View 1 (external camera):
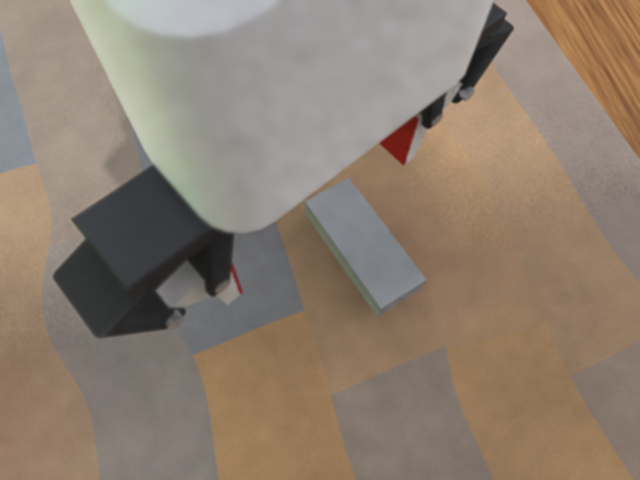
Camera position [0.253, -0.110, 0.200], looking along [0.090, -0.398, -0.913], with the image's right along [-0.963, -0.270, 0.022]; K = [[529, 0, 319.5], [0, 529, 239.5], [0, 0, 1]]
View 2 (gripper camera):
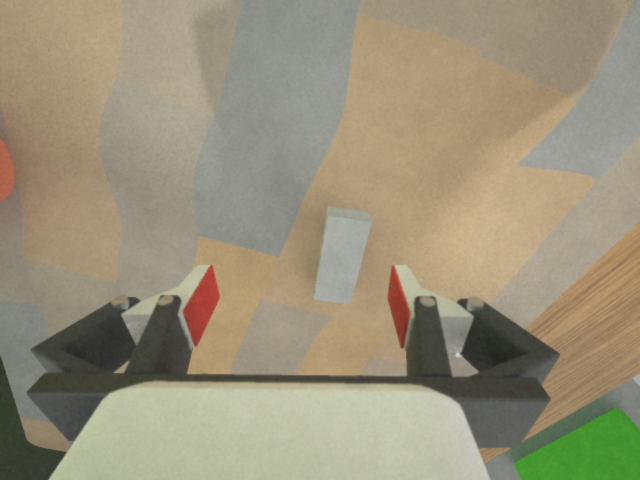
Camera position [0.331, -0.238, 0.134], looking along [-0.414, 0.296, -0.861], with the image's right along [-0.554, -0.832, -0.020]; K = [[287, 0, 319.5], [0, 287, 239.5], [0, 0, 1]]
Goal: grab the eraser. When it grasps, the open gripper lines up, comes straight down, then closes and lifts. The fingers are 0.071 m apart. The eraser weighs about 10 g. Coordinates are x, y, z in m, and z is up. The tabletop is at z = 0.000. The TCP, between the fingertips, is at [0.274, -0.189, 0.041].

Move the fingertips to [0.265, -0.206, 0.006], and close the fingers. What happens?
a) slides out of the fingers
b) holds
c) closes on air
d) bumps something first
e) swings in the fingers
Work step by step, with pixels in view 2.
Open fingertips: [275, 235] and [413, 235]
Their height above the table: 0.006 m
Way in: clear.
The fingers overlap it by 0.006 m from their tips.
Width at the pads: 0.023 m
Once gripped, the pads press on it head-on.
Weight: about 10 g
Center of mass: [339, 257], 0.014 m horizontally from the middle of where it's gripped
The pads can hold that.
Answer: b
